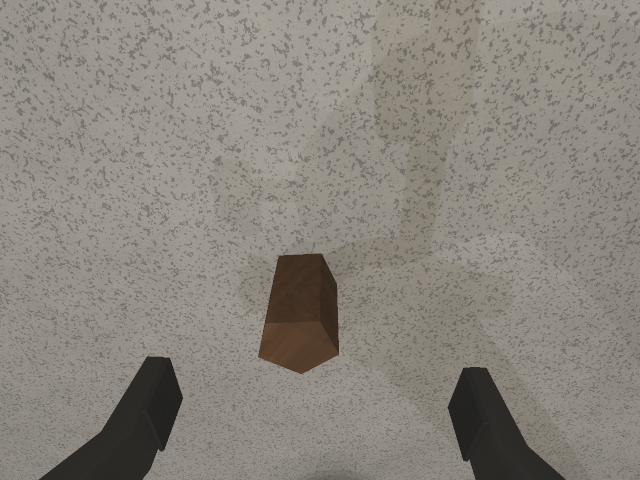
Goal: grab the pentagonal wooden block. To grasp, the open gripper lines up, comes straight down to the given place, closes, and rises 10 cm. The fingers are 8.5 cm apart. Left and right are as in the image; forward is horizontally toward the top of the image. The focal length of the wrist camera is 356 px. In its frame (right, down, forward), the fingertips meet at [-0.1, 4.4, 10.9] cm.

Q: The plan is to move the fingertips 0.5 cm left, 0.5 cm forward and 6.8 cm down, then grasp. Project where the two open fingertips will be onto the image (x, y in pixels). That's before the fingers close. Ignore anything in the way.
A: [215, 240] and [401, 246]

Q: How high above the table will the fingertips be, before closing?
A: 0.6 cm

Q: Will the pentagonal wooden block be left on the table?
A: Yes

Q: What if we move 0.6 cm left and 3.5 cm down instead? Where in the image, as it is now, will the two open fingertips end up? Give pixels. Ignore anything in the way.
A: [194, 299] and [413, 306]

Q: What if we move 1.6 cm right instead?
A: [228, 379] and [506, 388]
